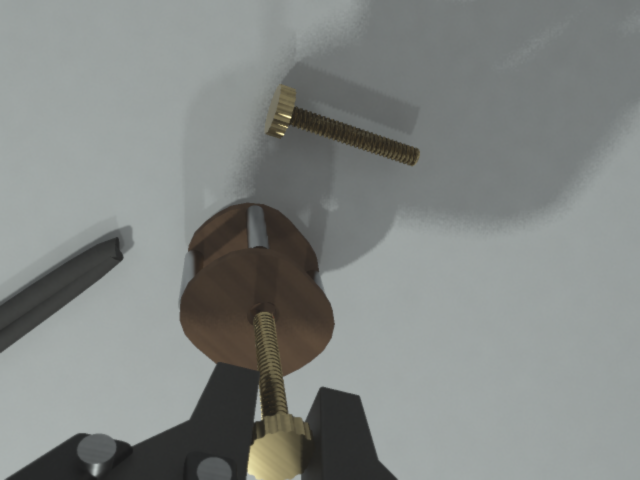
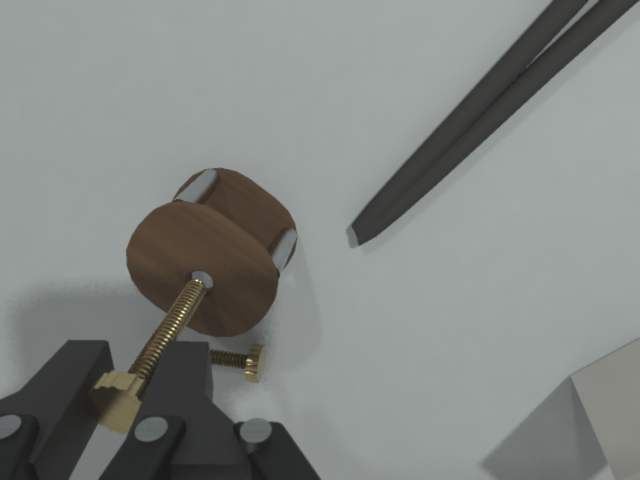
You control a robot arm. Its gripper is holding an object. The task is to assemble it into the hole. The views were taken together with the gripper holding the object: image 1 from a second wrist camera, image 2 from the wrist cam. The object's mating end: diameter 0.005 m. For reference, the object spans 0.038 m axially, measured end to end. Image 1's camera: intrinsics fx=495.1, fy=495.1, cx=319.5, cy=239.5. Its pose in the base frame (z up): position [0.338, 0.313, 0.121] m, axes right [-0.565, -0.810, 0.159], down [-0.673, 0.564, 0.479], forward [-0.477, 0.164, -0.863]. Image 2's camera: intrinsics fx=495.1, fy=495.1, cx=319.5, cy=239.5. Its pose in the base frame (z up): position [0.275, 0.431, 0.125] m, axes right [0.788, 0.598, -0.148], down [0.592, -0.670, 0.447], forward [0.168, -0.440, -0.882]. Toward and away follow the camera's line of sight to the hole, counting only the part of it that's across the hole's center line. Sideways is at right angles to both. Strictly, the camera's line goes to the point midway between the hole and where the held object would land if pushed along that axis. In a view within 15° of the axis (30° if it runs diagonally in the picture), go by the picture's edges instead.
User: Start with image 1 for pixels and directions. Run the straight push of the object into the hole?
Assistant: Yes. It's lined up and straight, so slide it straight in.
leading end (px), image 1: [263, 319]
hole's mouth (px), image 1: [263, 315]
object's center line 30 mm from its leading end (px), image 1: [275, 418]
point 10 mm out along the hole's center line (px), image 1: [266, 342]
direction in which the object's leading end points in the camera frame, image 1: [-0.17, -0.45, 0.88]
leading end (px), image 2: [197, 287]
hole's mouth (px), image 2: [199, 283]
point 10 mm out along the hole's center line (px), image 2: [183, 306]
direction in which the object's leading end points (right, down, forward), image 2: [0.15, -0.48, 0.87]
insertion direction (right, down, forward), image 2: [0.15, -0.45, 0.88]
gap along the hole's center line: 2 mm
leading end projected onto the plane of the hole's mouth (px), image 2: [199, 283]
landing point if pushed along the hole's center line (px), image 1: [263, 314]
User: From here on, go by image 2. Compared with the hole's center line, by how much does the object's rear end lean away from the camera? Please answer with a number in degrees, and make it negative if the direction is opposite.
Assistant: 2
